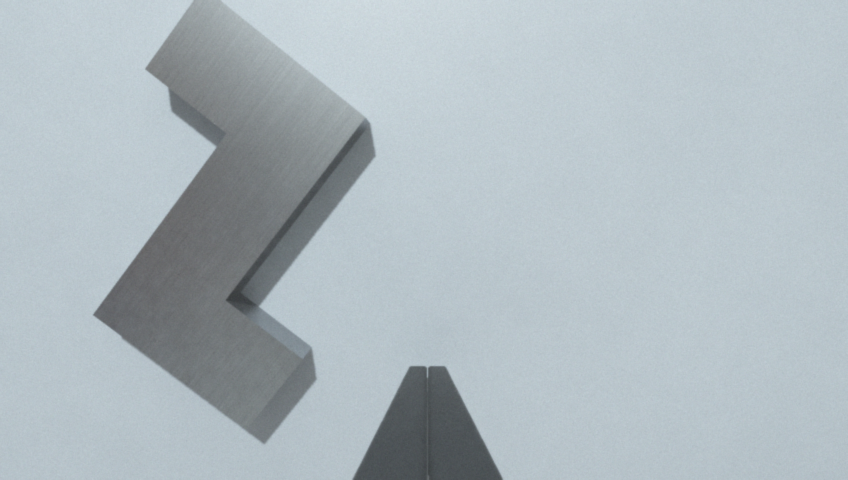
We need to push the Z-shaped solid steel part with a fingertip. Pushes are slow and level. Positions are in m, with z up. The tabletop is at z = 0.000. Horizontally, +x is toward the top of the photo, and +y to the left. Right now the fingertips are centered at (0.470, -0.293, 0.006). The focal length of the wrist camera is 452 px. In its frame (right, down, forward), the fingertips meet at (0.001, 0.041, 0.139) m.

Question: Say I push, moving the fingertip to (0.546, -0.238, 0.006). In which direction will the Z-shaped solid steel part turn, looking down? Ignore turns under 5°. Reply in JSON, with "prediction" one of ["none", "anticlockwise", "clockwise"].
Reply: {"prediction": "anticlockwise"}

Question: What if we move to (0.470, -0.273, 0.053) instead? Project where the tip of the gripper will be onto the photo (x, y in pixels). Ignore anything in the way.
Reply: (329, 460)

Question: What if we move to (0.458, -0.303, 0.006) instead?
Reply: (460, 410)
